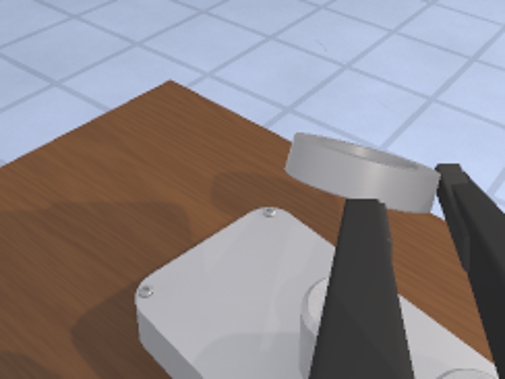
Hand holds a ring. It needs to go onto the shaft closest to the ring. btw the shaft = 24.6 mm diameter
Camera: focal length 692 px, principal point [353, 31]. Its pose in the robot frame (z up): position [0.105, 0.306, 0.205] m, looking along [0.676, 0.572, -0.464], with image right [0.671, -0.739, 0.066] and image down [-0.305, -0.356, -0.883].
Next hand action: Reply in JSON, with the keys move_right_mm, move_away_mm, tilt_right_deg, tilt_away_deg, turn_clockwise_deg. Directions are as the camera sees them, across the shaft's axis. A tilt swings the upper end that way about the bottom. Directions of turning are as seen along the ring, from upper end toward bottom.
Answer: {"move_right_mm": -1.0, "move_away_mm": 0.3, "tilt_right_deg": -10, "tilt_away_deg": -32, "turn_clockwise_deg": 0}

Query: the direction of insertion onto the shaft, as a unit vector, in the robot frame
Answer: [0.00, 0.00, -1.00]

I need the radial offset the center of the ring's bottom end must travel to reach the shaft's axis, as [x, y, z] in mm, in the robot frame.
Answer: [-0.4, 1.0, 0.0]

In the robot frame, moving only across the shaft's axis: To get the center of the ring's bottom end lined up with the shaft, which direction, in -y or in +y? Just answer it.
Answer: +y

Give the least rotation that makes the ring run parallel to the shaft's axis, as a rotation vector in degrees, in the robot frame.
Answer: [12, -32, 0]

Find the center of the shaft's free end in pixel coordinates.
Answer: [344, 303]

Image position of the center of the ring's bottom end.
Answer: [357, 189]

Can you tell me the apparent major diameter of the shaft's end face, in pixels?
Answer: 72 px

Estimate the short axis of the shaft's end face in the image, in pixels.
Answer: 58 px

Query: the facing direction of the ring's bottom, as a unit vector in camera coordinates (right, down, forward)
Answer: [-0.26, 0.96, -0.08]

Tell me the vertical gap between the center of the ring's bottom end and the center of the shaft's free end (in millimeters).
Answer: 42 mm
